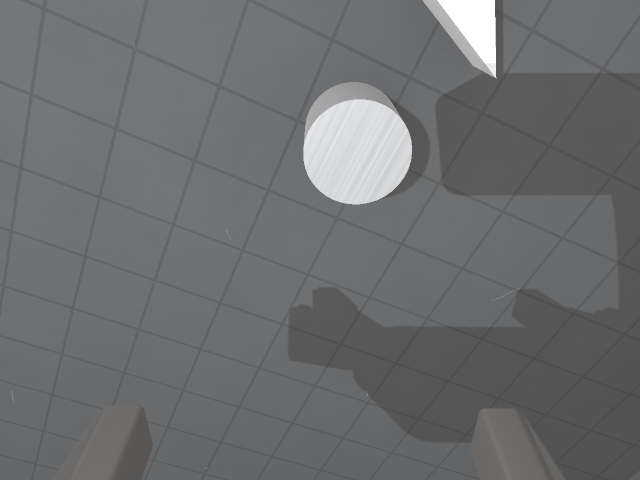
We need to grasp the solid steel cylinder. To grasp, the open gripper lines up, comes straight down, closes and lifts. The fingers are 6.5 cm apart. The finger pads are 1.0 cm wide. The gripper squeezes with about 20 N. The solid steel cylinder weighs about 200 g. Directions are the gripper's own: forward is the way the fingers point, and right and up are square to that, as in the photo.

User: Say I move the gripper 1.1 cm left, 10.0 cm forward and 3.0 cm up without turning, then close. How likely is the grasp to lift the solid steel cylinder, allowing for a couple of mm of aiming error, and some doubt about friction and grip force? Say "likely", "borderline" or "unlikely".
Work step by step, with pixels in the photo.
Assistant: Open fingertips: (193, 134) and (375, 137)
Their height above the table: 0.6 cm
Way in: a finger hits the solid steel cylinder at (385, 139).
Answer: unlikely
